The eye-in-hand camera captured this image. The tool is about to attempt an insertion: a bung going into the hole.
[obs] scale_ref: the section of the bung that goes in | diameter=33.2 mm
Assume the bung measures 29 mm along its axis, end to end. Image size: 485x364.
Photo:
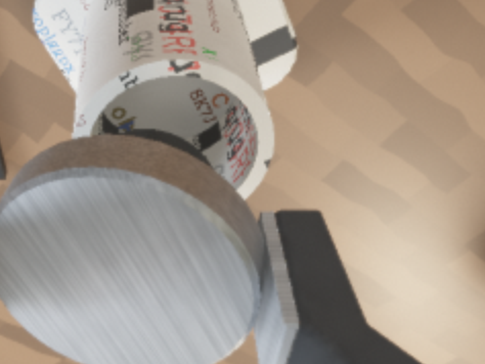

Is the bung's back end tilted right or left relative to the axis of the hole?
left

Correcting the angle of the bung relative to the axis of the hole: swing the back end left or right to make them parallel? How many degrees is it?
right, 13 degrees

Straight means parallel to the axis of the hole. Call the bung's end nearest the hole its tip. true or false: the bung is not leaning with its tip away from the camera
false

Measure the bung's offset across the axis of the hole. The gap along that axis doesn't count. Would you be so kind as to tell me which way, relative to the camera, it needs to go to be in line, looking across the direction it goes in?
Toward the camera

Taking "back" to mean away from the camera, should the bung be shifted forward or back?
forward

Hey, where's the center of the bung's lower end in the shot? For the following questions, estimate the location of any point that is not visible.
(152, 187)

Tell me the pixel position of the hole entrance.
(172, 153)

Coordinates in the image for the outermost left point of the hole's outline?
(88, 159)

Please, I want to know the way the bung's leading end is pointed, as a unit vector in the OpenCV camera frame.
[0.24, -0.69, 0.69]

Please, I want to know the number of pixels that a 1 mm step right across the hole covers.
5.1

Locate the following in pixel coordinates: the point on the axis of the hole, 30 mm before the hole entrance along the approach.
(181, 261)

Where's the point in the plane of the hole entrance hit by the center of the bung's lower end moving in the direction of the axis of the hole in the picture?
(151, 167)
